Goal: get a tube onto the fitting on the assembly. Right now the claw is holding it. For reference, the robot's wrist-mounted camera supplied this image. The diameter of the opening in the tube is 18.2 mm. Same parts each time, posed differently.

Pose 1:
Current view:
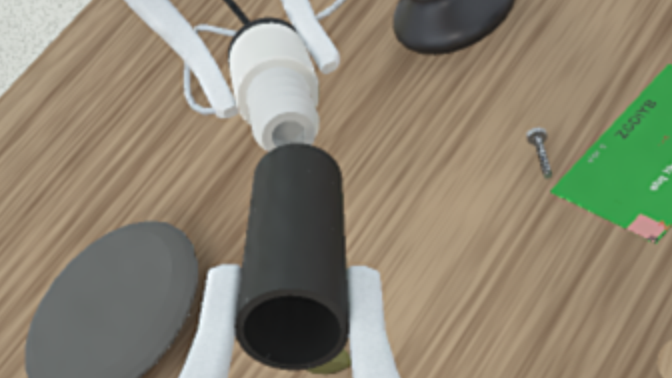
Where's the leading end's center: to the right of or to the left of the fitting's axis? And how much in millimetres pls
0.6 mm left
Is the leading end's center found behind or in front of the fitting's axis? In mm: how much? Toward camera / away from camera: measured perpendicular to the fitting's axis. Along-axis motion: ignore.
2.1 mm behind
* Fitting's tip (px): (288, 135)
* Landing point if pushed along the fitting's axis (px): (288, 143)
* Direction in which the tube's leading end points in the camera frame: [0.03, -0.58, 0.81]

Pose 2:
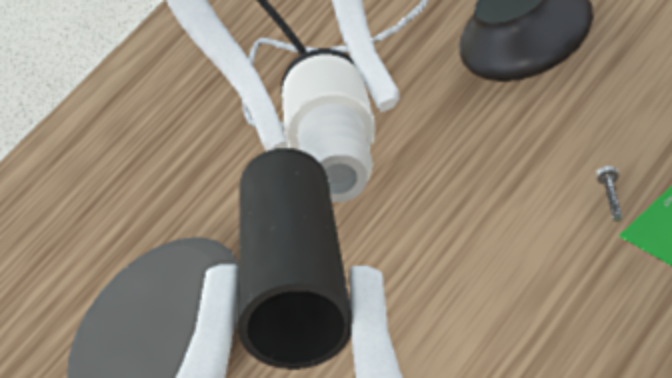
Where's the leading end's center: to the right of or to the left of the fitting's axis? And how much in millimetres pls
13.4 mm left
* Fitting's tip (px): (338, 178)
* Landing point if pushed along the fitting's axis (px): (283, 184)
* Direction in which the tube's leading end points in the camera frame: [-0.05, -0.54, 0.84]

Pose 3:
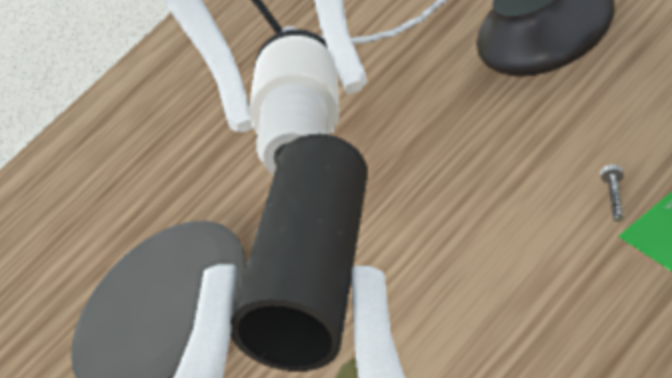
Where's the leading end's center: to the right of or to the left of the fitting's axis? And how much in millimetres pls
7.5 mm right
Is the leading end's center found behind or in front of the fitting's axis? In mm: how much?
0.1 mm behind
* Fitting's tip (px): (291, 157)
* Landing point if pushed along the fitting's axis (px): (322, 158)
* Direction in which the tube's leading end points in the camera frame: [0.18, -0.66, 0.73]

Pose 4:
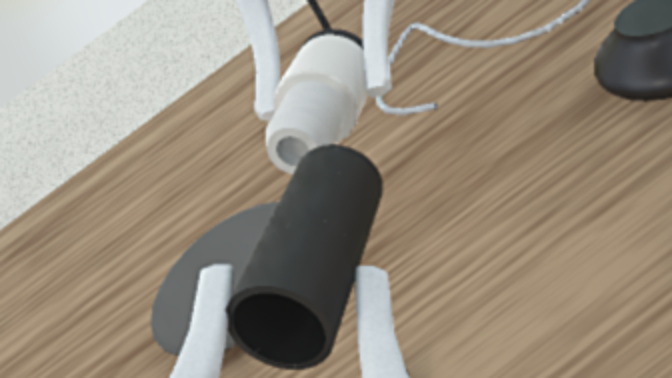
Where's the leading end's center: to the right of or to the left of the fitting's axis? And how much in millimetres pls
13.5 mm right
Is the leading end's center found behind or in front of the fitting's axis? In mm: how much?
5.0 mm in front
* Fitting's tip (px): (292, 151)
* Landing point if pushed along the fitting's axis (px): (348, 159)
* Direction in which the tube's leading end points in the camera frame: [0.28, -0.57, 0.78]

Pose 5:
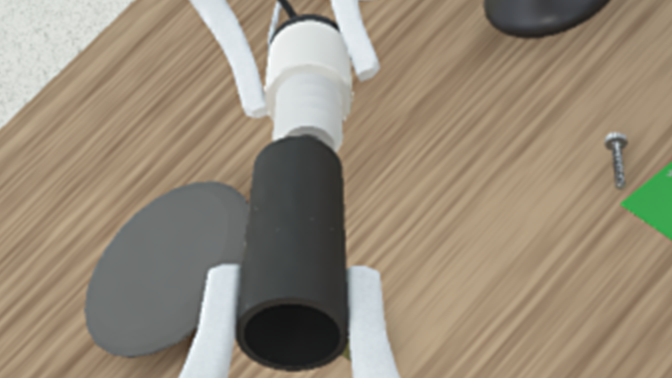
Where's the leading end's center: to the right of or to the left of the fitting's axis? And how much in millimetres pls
2.2 mm left
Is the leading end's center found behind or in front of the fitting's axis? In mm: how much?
0.9 mm in front
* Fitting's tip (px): (307, 148)
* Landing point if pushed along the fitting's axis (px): (298, 145)
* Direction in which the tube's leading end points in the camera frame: [0.03, -0.64, 0.77]

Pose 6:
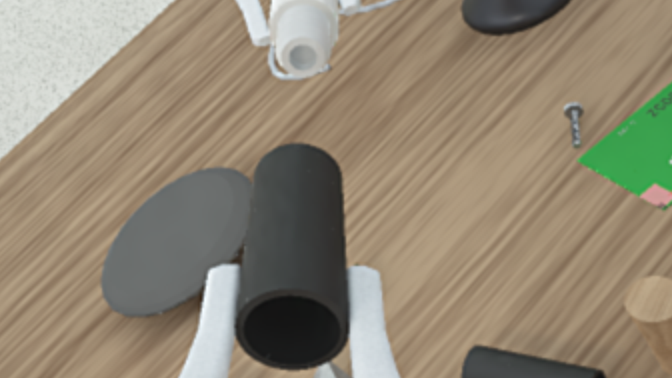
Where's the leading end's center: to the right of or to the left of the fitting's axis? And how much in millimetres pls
0.0 mm
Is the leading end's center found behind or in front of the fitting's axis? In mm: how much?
0.0 mm
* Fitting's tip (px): (302, 57)
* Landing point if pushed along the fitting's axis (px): (302, 57)
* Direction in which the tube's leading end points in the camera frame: [0.03, -0.58, 0.81]

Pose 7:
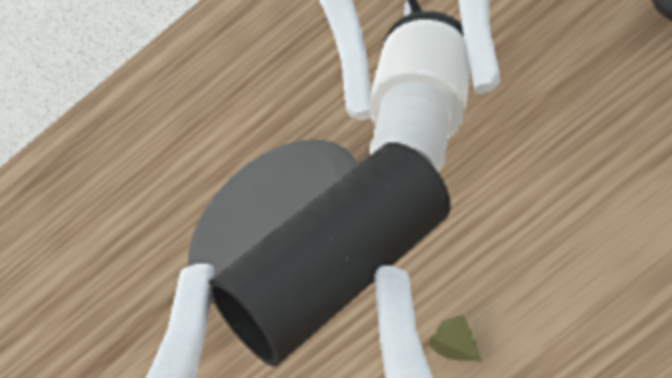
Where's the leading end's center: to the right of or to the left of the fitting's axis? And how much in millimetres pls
2.6 mm right
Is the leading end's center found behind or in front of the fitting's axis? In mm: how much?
3.4 mm in front
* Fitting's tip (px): (404, 168)
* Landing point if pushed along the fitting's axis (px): (417, 160)
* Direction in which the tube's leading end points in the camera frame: [0.73, -0.56, 0.38]
